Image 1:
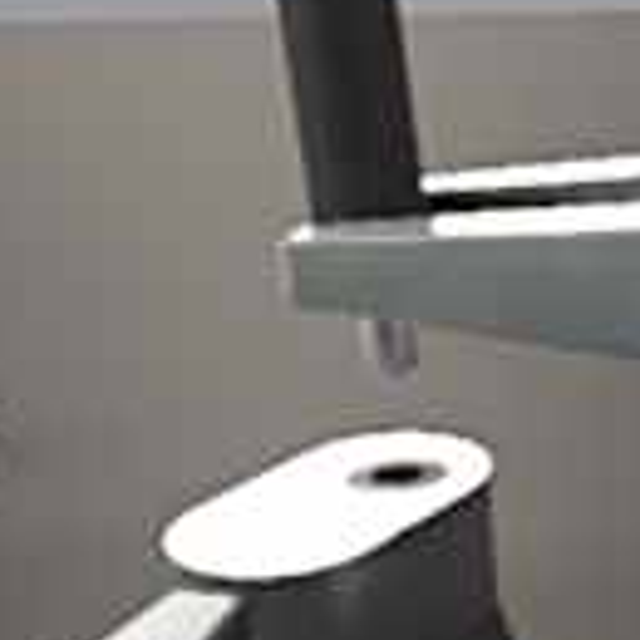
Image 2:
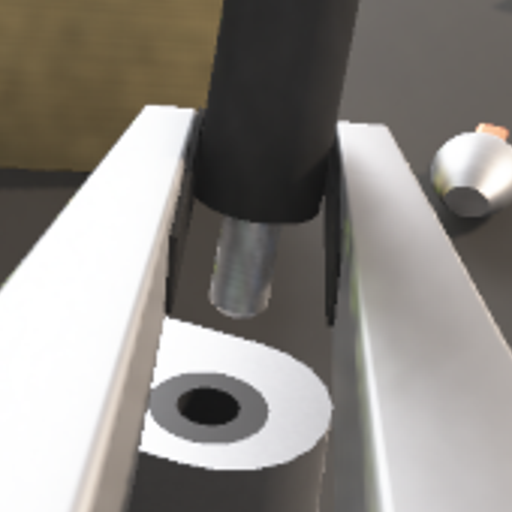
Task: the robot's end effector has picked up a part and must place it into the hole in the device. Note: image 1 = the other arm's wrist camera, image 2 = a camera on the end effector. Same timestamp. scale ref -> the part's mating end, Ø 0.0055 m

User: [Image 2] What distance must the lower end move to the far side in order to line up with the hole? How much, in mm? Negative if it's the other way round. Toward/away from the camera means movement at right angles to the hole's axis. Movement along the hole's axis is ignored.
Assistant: -0.1
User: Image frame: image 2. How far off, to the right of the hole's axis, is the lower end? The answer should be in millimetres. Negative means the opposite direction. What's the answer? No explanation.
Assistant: +1.6
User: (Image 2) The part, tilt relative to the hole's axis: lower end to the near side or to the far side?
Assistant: near side
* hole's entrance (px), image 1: (397, 475)
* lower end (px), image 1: (393, 374)
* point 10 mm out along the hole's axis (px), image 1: (389, 386)
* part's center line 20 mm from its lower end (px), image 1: (365, 183)
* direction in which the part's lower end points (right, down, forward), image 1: [0.11, 0.95, 0.29]
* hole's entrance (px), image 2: (208, 406)
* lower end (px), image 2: (237, 308)
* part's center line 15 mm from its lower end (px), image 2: (263, 157)
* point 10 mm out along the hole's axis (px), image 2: (218, 314)
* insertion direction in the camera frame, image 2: [-0.11, 0.95, 0.29]
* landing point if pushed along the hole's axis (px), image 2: (225, 408)
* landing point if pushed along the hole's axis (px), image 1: (402, 470)
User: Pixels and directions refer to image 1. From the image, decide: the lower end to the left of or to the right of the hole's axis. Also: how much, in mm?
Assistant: 0.5 mm right
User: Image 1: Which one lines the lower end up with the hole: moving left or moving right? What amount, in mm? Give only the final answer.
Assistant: 0.5 mm left
